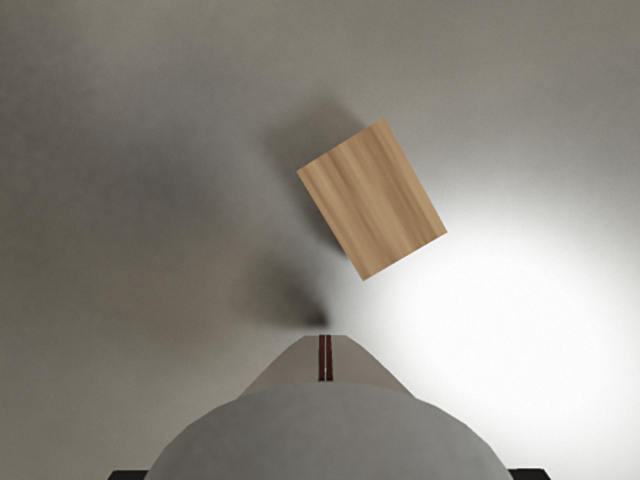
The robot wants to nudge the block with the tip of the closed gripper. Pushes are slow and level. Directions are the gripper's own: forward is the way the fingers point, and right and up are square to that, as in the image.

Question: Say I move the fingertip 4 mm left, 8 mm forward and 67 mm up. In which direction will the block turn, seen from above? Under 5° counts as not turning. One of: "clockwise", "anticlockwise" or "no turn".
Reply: clockwise

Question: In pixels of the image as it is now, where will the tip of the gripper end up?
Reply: (313, 171)

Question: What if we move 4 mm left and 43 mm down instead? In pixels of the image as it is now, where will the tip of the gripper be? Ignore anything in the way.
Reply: (317, 426)

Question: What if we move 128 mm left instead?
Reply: (15, 343)
